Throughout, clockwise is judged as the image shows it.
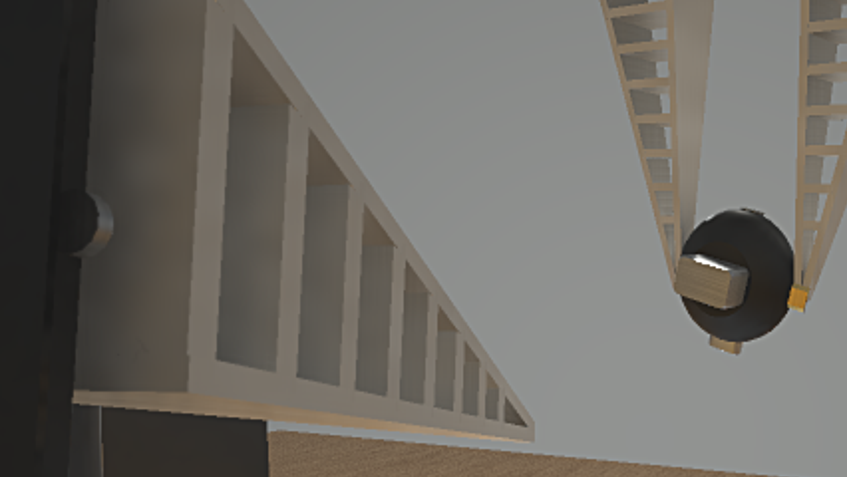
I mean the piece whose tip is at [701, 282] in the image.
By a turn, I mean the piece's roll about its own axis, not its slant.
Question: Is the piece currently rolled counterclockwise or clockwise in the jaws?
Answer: clockwise
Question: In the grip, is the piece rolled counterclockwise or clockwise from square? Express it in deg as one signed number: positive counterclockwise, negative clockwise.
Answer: -11.0
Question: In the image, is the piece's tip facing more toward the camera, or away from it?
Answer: toward
